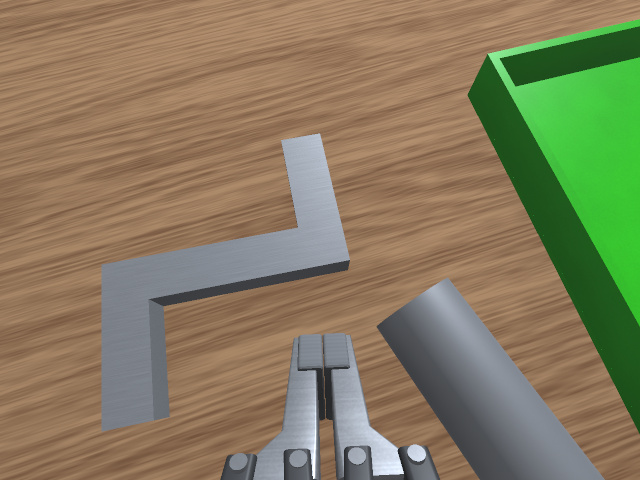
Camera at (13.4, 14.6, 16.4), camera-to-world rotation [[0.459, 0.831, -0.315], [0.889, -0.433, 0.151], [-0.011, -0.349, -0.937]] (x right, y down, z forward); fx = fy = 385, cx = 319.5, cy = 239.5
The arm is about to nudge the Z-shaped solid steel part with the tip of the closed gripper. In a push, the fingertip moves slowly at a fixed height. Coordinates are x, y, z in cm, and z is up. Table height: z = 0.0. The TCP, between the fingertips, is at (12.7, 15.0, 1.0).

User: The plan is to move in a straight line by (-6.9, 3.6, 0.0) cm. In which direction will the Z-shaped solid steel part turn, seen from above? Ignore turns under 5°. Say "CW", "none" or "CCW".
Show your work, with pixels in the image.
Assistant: The push goes from (323, 359) to (323, 179).
In the image, it goes mostly up.
The center of mass is at (229, 267).
The push's line passes right of the center of mass.
Pushing up, right of the center of mass, turns it counterclockwise.
Answer: CCW

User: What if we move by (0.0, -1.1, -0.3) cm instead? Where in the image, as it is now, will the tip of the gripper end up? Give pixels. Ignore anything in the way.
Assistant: (299, 373)
